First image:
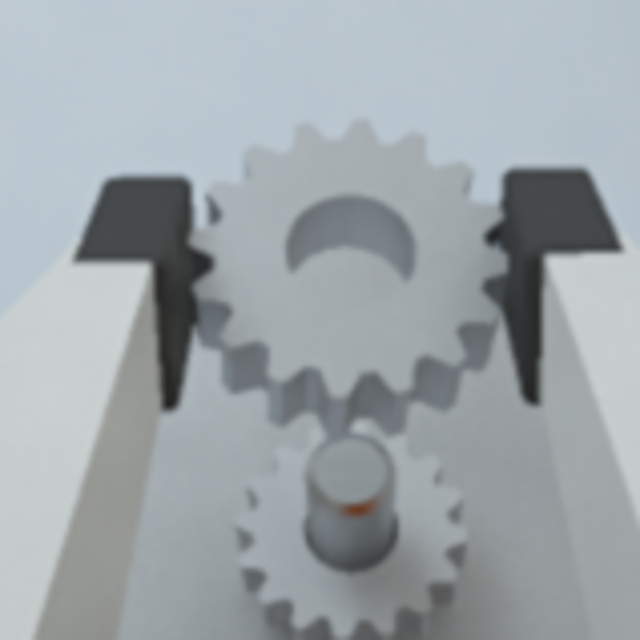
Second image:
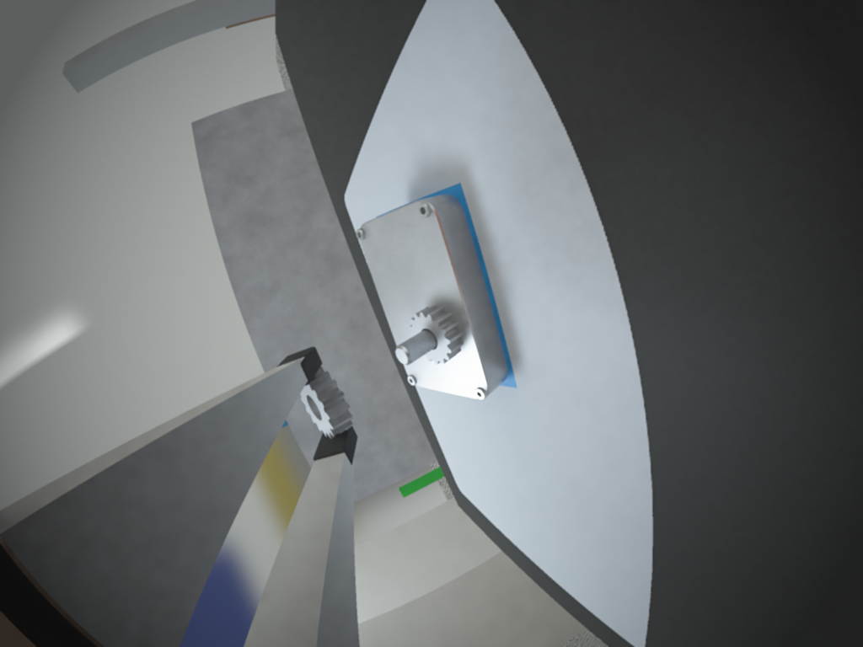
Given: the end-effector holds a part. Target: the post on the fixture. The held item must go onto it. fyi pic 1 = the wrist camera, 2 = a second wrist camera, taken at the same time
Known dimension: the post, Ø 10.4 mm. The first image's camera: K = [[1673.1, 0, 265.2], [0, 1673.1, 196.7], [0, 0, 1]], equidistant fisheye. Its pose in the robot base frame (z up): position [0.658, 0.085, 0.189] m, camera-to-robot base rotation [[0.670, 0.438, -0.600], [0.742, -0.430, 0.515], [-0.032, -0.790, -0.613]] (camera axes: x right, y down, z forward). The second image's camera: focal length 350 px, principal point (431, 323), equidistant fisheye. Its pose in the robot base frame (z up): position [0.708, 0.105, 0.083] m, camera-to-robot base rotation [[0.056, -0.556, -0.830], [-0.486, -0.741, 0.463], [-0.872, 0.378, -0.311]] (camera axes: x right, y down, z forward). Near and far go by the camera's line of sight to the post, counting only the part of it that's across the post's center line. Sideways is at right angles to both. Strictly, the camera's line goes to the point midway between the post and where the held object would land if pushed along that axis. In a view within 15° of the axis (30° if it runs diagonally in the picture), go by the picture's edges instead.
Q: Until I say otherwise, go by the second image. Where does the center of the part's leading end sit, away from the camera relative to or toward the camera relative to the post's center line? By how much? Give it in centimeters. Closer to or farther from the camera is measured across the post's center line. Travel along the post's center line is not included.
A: Away, 0.10 cm
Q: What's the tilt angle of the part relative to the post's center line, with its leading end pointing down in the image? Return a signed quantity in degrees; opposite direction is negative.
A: 2.7
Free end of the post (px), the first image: (350, 470)
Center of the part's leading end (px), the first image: (346, 302)
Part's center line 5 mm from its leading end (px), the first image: (349, 275)
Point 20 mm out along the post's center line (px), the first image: (348, 394)
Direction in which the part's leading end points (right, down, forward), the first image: [0.00, 0.54, 0.84]
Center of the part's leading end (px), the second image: (333, 397)
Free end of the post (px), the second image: (401, 356)
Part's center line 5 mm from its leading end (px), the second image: (322, 403)
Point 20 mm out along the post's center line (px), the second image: (367, 377)
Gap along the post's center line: 3.77 cm
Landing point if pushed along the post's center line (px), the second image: (400, 356)
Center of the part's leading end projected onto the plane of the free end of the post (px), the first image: (350, 462)
